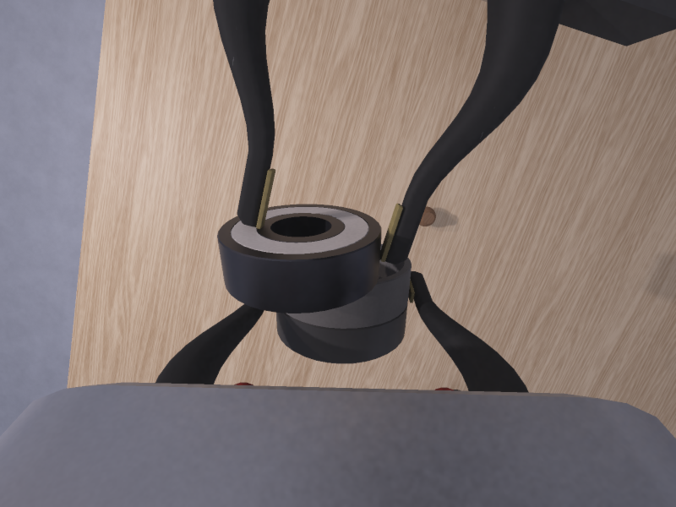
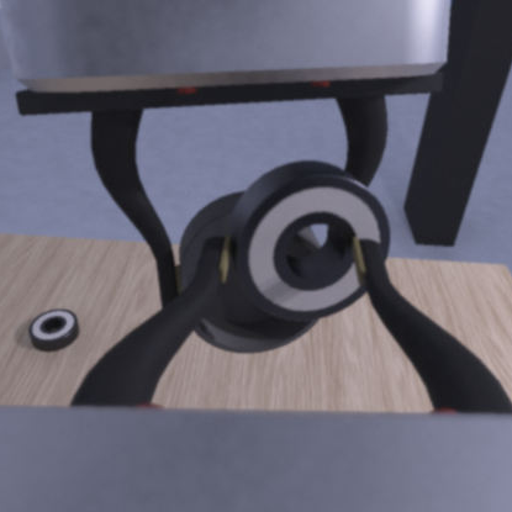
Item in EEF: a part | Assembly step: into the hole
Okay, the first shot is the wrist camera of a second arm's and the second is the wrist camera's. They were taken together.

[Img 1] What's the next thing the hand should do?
Tilt the part's tail end 6° farther from the camera, pivoting on its leading end. Shift the part 12.1 mm right and 23.6 mm farther from the camera. Then slide it straight in.
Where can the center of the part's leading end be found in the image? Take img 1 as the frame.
(303, 270)
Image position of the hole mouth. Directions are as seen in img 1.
(342, 257)
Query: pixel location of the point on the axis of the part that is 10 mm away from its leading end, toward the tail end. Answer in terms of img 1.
(301, 236)
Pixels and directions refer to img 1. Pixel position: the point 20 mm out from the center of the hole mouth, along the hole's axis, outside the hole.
(344, 200)
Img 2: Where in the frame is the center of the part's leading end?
(302, 232)
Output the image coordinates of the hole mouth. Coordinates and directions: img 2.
(261, 296)
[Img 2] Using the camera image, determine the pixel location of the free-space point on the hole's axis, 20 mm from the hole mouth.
(275, 341)
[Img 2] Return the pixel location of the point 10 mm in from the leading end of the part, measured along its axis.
(312, 247)
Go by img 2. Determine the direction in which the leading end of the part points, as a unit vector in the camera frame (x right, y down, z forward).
[-0.25, -0.37, 0.89]
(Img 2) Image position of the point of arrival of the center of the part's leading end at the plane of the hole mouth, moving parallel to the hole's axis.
(297, 224)
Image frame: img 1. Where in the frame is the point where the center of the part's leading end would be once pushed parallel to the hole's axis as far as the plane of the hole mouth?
(303, 285)
